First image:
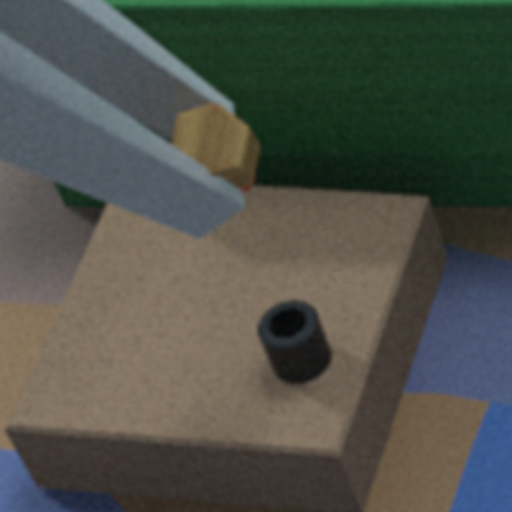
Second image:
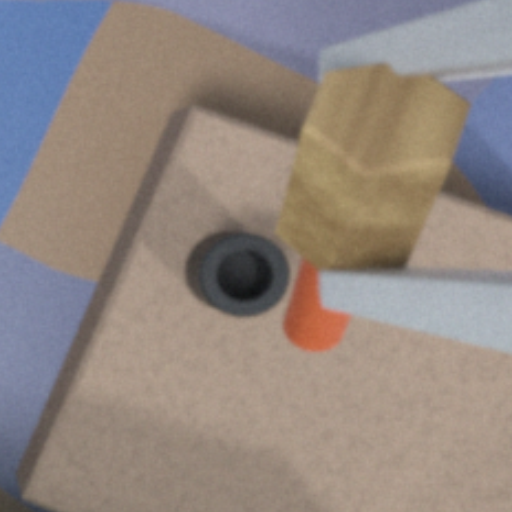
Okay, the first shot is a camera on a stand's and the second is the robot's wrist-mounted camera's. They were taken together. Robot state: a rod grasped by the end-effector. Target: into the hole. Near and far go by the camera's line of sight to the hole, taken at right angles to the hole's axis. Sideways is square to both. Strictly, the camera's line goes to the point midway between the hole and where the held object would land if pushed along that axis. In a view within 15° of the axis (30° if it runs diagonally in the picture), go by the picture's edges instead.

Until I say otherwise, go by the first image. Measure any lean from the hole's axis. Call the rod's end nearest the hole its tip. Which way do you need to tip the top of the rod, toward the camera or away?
away
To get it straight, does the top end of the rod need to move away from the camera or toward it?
Away
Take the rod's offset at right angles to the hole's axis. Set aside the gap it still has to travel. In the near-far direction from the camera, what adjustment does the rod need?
Move it nearer the camera.
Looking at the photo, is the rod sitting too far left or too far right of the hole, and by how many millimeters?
Too far right, 1 mm
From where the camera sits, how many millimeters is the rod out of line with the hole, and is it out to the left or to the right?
1 mm, to the right
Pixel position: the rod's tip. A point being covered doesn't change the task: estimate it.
x=237, y=178
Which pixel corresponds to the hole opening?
x=287, y=322
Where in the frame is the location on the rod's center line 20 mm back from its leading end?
x=223, y=159
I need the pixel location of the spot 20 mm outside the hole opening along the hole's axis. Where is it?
x=259, y=254
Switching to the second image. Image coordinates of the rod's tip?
x=312, y=329
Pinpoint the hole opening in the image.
x=244, y=275
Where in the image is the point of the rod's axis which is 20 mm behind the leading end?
x=346, y=231
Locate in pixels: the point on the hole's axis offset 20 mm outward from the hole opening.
x=281, y=286
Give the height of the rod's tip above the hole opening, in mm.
37
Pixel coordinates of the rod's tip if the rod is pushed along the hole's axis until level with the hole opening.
x=238, y=301
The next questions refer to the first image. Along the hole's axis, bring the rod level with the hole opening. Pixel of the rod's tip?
x=289, y=307
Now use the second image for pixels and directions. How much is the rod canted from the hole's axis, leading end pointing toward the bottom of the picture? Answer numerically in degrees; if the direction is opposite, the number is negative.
34
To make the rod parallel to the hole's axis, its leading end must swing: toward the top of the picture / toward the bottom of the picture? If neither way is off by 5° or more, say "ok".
up
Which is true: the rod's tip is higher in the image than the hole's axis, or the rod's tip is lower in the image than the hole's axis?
lower
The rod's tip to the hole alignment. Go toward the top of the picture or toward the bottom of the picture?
up
